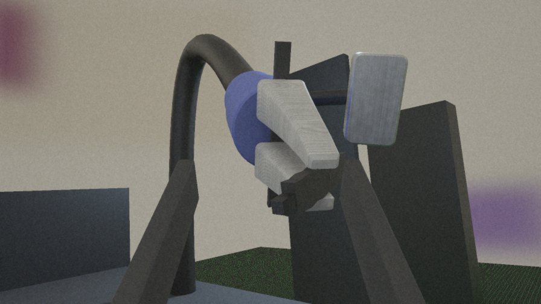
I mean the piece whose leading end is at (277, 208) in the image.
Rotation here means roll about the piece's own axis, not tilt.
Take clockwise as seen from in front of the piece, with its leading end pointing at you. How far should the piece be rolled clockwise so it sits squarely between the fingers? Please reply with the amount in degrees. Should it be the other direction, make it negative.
13
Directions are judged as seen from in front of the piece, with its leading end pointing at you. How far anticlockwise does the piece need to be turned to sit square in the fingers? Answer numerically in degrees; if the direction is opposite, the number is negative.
-13
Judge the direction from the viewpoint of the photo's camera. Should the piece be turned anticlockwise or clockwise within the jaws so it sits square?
Clockwise
